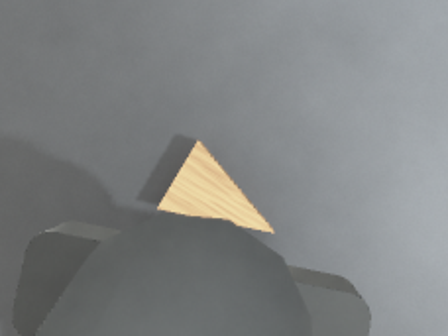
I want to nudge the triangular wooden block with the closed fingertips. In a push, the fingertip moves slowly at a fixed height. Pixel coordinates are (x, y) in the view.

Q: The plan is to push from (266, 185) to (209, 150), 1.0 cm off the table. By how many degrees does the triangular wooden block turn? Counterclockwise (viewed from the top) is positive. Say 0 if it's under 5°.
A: 13
